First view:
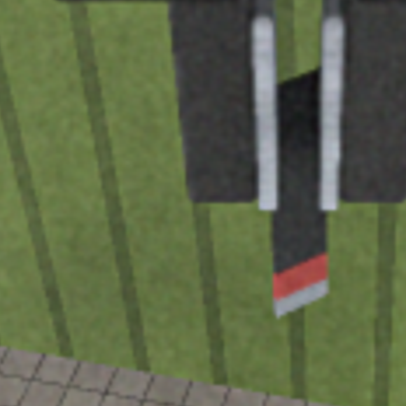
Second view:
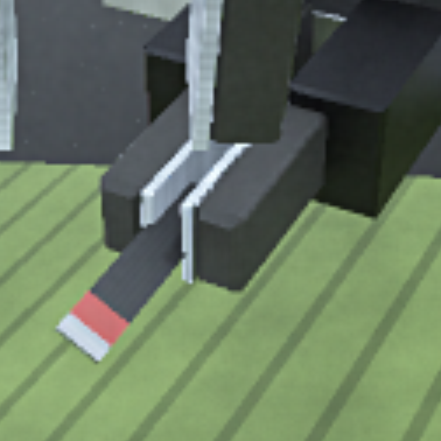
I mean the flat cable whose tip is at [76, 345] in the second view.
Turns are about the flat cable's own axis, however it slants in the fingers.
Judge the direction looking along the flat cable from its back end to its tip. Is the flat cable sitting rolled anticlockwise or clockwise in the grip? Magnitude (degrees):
29° anticlockwise

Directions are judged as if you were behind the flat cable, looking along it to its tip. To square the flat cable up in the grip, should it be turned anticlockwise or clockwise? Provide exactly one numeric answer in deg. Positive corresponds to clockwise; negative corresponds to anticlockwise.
29

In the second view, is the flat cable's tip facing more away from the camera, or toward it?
Toward
